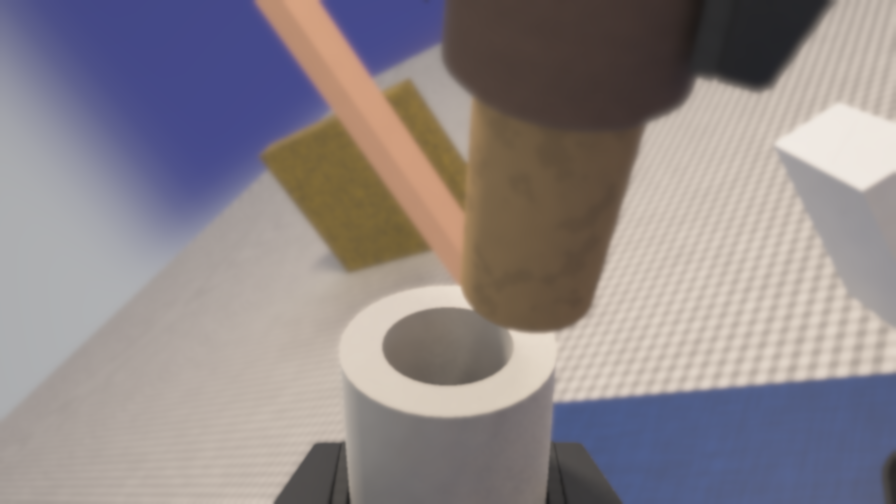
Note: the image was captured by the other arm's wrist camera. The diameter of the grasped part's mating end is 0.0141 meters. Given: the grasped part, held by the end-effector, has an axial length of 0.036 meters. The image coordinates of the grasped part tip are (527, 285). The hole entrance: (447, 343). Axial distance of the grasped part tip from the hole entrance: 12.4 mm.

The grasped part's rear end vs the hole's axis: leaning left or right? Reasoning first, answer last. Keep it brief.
Tip at (527, 285)
20 mm back along its center line: (559, 101)
If it were straight, that would be at (538, 84)
The difference has a component of 19.8 px right
At about 12.19 px/mm, that's 19.8 / 12.19 = 1.6 mm
Its rear end leans asin(1.6 / 20) = 5° that way, so its tip points left
Answer: Right
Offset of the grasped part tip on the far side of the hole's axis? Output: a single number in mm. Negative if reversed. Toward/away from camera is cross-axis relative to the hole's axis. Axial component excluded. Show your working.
Tip at (527, 285), hole at (447, 343)
Gap along the axis ≈ 12.4 mm
Pushed straight in, it lands at (521, 387)
Its miss has a component of 40.9 px closer to the camera
Scale that way ≈ 5.79 px/mm
Offset = 40.9 / 5.79 = 7.1 mm
Answer: -7.1
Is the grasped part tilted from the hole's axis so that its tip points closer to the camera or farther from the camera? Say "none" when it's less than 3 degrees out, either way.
Farther
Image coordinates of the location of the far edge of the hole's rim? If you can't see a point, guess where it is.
(451, 307)
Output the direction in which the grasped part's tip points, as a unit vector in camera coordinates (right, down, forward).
[-0.07, 0.77, 0.63]
